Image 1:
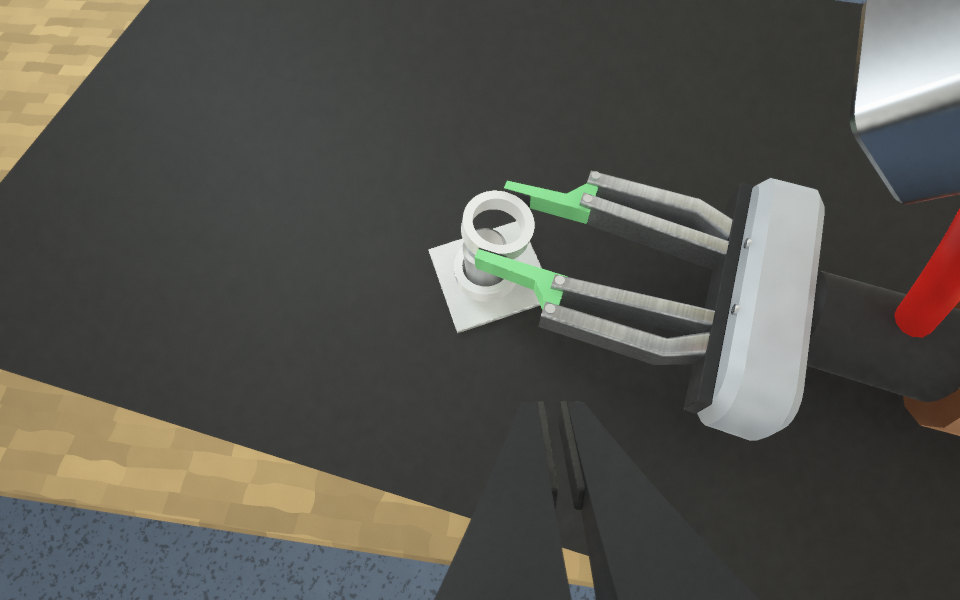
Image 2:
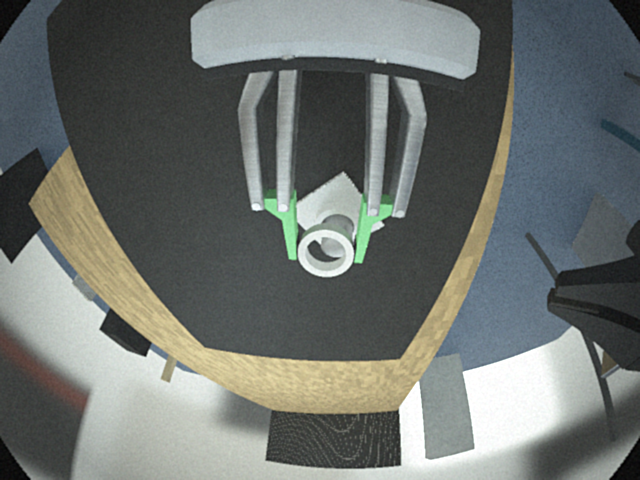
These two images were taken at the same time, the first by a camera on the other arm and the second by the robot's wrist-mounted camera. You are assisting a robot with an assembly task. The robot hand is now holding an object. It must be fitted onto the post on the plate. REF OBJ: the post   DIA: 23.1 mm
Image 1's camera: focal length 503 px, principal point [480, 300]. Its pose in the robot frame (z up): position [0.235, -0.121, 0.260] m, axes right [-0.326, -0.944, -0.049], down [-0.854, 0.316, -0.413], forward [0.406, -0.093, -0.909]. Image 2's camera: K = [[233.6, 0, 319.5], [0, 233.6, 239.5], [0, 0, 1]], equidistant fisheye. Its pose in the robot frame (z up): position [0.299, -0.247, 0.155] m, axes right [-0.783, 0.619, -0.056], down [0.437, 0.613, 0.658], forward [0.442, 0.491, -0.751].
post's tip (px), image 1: [484, 244]
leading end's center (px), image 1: [495, 231]
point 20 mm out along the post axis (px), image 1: [482, 223]
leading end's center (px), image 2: [326, 246]
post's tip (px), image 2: [337, 247]
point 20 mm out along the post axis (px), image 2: [337, 269]
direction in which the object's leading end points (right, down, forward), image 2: [0.08, -0.51, 0.86]
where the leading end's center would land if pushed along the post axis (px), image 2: [326, 243]
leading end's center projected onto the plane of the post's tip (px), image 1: [495, 234]
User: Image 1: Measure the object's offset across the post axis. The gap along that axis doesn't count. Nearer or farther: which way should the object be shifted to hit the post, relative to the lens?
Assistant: Nearer
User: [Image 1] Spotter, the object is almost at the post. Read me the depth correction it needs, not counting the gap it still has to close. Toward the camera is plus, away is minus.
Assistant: +5.6 mm
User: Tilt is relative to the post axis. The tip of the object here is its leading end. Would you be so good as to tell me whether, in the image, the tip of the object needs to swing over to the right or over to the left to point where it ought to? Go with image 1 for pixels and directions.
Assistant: It needs to swing 10° over to the right.
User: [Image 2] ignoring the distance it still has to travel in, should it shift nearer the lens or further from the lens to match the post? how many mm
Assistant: further from the lens, 3.9 mm
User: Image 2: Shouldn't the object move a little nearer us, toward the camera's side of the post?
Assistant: No
